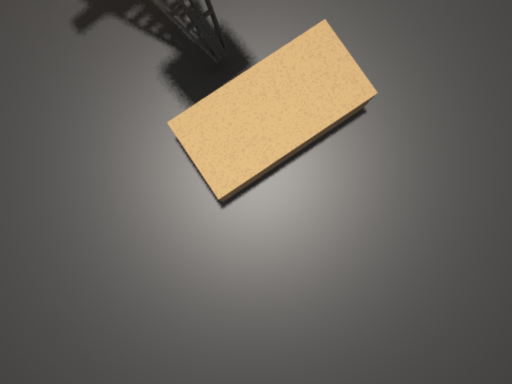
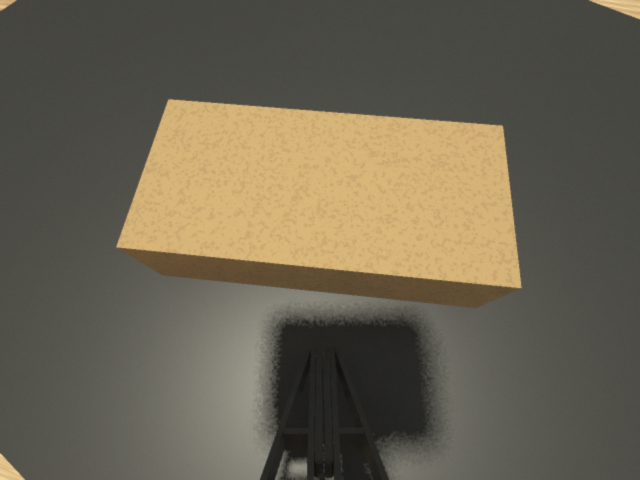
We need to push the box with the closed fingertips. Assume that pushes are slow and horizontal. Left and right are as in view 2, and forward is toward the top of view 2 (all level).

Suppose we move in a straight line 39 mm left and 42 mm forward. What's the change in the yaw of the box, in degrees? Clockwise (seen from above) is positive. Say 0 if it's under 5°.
14

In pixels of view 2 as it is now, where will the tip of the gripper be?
[216, 233]

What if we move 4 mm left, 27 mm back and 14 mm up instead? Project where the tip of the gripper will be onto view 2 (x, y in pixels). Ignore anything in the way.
[307, 463]
